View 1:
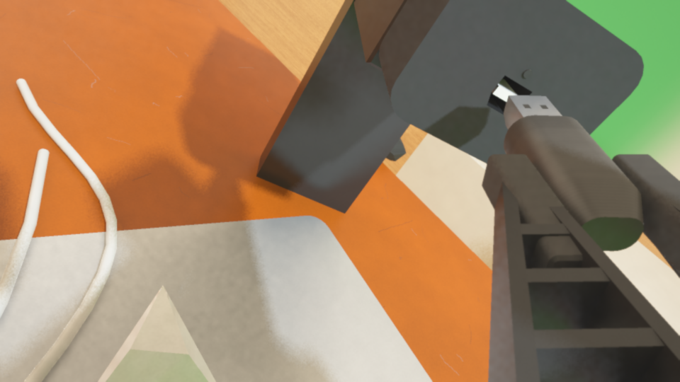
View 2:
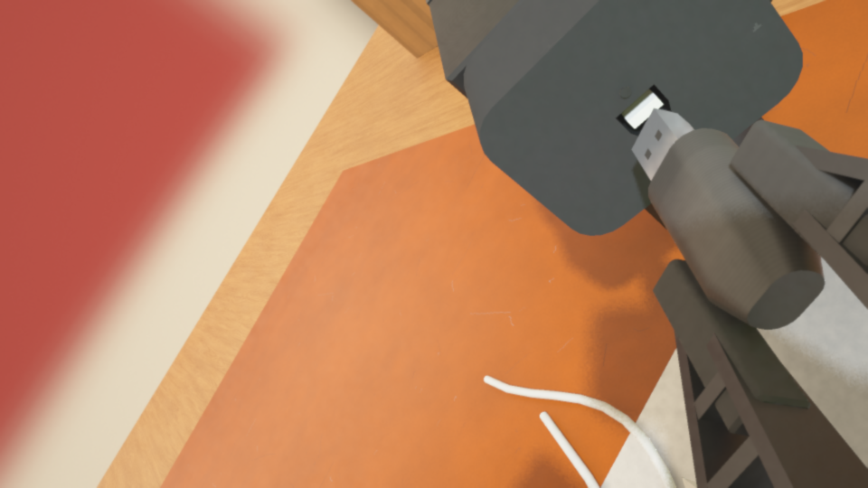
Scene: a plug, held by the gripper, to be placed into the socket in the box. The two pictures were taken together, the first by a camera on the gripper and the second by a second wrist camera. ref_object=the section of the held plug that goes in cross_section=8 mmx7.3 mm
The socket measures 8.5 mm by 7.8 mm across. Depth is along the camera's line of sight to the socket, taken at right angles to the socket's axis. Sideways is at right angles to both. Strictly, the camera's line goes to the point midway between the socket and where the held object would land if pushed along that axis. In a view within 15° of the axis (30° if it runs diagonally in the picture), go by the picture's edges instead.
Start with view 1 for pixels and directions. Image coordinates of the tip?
(522, 110)
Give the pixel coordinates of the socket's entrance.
(507, 97)
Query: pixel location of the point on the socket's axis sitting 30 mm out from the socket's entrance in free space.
(560, 168)
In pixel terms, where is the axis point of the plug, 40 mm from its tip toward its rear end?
(605, 230)
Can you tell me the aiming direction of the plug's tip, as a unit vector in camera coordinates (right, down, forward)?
[0.01, -0.59, 0.81]
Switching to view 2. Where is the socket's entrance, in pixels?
(646, 114)
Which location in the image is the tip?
(661, 132)
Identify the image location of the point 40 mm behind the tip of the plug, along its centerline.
(780, 295)
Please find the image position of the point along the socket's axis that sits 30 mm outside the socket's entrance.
(723, 202)
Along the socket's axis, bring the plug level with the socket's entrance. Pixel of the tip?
(643, 112)
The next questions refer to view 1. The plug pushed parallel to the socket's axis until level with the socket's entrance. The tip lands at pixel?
(509, 94)
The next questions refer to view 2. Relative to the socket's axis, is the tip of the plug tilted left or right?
right
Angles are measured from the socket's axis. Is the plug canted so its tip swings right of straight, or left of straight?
Right
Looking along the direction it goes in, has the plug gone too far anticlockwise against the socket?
Yes
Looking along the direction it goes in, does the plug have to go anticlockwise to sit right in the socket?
No
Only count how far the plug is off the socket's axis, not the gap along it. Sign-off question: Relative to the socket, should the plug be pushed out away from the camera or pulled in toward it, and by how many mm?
Out away from the camera, 0.9 mm
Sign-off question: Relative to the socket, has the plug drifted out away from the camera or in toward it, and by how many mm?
In toward the camera, 0.9 mm
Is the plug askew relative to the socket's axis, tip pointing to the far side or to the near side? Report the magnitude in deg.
near side, 1°
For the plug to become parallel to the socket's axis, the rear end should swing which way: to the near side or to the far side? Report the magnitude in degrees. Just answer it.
near side, 1°
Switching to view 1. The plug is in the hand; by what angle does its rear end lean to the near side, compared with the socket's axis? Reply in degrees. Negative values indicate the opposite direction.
2
